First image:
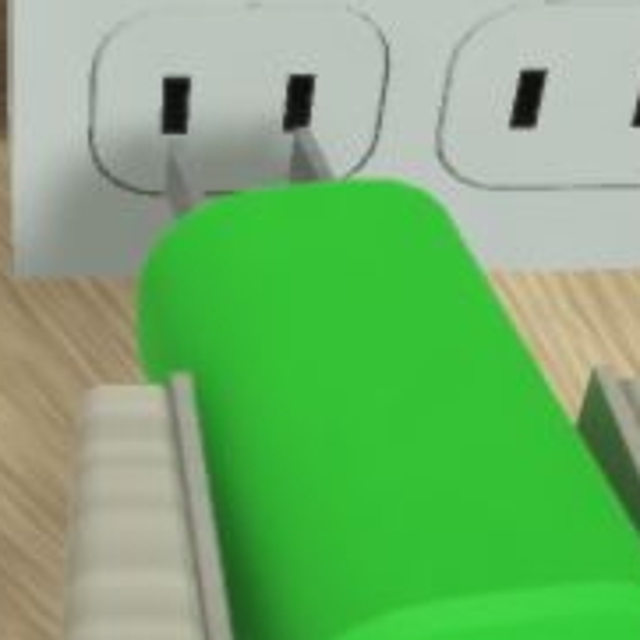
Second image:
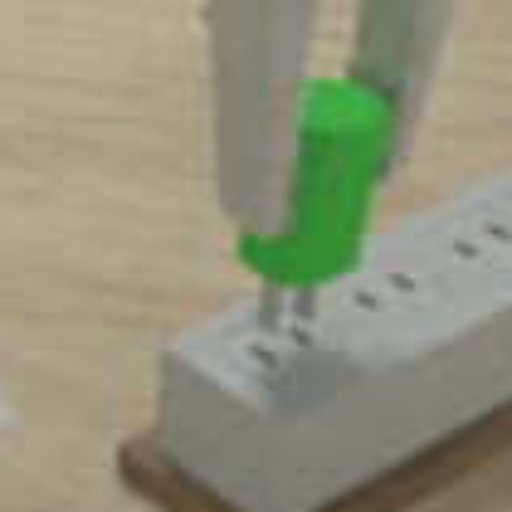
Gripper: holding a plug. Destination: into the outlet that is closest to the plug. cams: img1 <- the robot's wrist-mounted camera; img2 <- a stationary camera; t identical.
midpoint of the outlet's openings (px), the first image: (237, 104)
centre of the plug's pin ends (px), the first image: (235, 156)
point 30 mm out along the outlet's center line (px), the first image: (288, 314)
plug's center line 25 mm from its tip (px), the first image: (315, 338)
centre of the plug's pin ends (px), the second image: (283, 325)
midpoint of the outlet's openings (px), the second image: (281, 344)
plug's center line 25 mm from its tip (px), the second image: (300, 236)
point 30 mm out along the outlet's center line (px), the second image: (291, 245)
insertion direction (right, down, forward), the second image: [0.03, 0.78, 0.63]
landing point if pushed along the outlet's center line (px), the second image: (280, 348)
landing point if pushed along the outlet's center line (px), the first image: (225, 112)
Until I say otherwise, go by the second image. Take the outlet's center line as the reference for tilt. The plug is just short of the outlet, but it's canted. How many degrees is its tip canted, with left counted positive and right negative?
+5°
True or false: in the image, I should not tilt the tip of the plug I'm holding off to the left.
True
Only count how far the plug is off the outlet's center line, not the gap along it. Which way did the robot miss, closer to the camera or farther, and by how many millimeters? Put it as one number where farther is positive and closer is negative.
-1.5 mm
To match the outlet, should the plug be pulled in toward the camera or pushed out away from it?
Pushed out
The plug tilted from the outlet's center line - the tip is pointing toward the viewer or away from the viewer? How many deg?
6° toward
